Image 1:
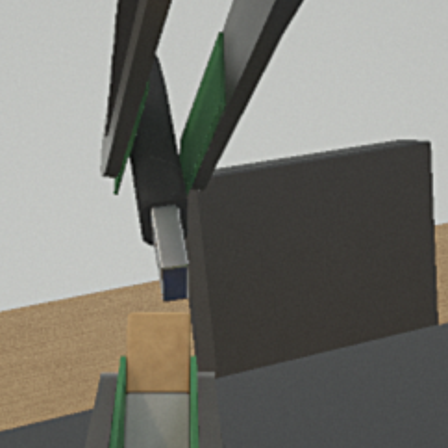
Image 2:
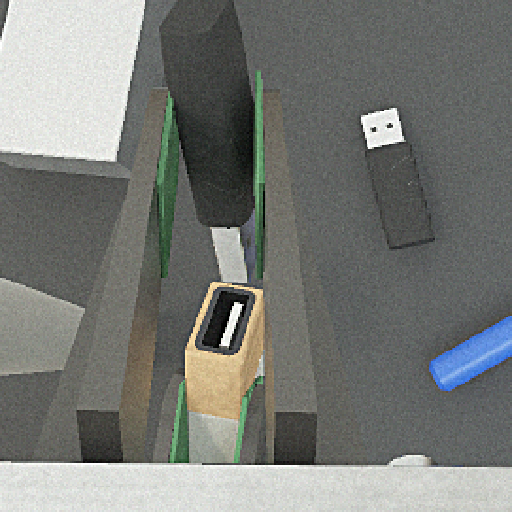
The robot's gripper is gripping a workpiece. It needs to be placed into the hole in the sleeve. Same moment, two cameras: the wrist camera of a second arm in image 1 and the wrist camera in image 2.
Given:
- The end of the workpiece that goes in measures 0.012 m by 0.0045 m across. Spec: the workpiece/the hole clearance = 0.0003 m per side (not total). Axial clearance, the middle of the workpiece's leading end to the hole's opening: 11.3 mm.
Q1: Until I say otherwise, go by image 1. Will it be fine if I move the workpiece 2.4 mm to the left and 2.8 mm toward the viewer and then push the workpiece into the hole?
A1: No. Swing the workpiece's back end 9° to the right, pivoting on its tip. Then make that move, and push it straight in.
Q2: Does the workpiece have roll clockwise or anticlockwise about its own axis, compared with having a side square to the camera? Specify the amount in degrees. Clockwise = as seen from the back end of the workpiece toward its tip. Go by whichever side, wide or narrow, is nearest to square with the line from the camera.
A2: anticlockwise, 4°
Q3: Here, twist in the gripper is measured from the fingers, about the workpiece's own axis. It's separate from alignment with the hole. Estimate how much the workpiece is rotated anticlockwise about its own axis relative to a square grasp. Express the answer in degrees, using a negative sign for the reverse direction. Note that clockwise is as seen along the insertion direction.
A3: -14
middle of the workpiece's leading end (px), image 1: (175, 284)
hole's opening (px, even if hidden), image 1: (160, 337)
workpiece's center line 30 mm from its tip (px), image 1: (150, 140)
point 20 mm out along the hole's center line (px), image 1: (161, 231)
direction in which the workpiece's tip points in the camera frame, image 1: [0.15, 0.90, -0.42]
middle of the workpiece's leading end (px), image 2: (244, 257)
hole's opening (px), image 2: (226, 319)
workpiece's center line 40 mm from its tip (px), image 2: (201, 37)
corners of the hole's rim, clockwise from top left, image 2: (220, 290), (250, 295), (232, 350), (200, 344)
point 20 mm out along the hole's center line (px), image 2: (225, 222)
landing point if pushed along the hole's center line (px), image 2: (244, 309)
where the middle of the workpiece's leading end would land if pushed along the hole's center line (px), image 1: (175, 345)
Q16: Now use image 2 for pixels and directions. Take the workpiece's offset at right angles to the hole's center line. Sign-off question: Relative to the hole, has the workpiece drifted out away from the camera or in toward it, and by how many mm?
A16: Out away from the camera, 2.2 mm
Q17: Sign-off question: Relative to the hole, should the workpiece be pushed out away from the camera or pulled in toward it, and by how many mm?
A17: In toward the camera, 2.2 mm
